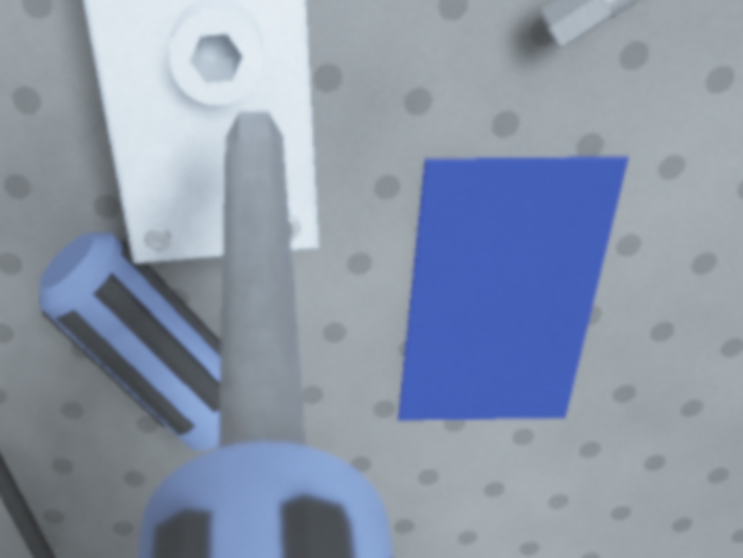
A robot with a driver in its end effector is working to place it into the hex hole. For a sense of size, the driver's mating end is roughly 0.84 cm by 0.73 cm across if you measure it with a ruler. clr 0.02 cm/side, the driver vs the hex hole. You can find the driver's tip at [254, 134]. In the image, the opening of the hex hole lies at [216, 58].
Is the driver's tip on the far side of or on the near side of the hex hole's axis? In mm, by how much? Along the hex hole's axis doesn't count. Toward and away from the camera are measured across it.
Far side, 0.2 mm
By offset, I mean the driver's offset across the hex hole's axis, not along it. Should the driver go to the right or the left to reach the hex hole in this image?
The left
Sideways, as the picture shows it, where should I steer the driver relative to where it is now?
Further left
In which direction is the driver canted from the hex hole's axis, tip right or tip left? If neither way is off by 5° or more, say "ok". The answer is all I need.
ok
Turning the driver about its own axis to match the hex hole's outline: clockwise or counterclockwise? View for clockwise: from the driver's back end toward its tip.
Counterclockwise
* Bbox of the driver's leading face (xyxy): [230, 112, 278, 155]
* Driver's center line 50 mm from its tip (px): [259, 335]
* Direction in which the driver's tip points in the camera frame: [-0.02, -0.69, 0.73]
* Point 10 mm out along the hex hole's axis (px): [215, 83]
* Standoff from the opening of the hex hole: 27.5 mm
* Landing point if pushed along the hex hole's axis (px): [252, 60]
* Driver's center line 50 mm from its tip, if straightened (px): [259, 335]
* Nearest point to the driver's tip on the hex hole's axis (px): [213, 132]
